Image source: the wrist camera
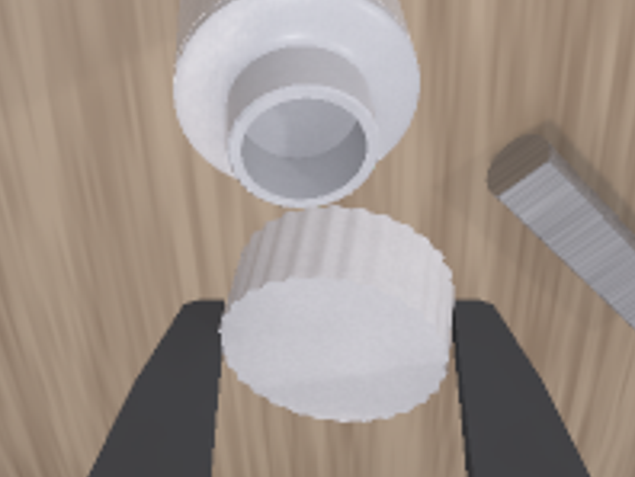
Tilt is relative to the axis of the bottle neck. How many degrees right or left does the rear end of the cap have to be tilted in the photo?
13.8° right.
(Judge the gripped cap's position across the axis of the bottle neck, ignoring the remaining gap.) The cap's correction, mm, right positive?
-4 mm
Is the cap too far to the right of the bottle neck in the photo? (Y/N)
Y
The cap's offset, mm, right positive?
4 mm
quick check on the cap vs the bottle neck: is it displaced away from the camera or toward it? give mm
away from the camera, 4 mm
